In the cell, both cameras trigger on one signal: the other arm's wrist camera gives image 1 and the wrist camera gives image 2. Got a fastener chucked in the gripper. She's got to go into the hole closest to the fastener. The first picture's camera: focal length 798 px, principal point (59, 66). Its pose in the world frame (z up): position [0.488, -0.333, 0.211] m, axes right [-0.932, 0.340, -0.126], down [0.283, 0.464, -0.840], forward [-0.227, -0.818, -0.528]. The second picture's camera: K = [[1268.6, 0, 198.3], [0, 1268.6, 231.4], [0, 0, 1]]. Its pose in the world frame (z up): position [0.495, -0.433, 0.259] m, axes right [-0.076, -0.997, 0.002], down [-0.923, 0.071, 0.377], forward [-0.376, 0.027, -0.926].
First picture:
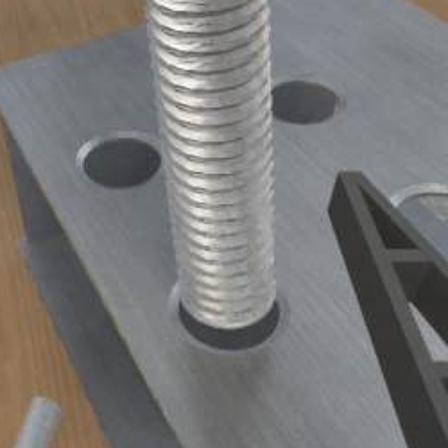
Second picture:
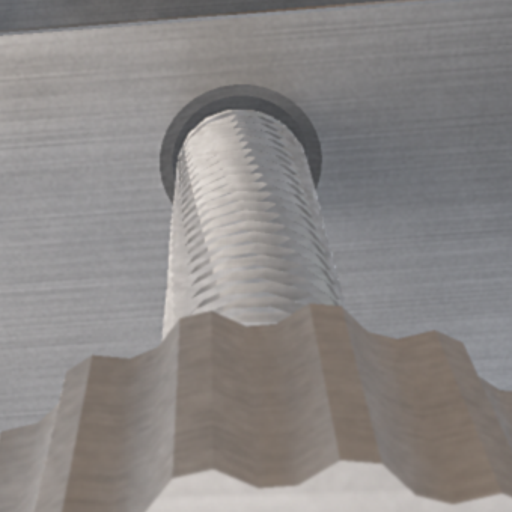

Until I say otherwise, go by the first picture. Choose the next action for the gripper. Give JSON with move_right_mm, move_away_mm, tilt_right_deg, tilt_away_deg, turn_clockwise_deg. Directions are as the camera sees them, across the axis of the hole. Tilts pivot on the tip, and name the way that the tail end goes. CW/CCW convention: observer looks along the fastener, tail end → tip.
{"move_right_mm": 0.2, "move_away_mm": 0.1, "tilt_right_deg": 2, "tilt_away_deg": 1, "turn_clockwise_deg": 0}
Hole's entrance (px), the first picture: (228, 305)
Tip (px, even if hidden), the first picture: (226, 292)
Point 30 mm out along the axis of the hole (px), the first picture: (225, 197)
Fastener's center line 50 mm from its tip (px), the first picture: (212, 96)
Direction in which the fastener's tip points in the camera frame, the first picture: [0.16, 0.83, 0.54]
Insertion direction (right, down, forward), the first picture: [0.13, 0.84, 0.53]
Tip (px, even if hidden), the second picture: (241, 171)
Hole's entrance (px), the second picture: (240, 163)
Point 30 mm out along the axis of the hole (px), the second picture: (248, 238)
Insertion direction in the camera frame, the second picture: [0.00, -0.38, 0.93]
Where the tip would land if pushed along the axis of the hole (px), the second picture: (240, 161)
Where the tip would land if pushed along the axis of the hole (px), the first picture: (227, 306)

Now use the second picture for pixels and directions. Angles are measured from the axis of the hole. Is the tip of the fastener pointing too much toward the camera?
No

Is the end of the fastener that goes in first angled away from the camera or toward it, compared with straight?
away
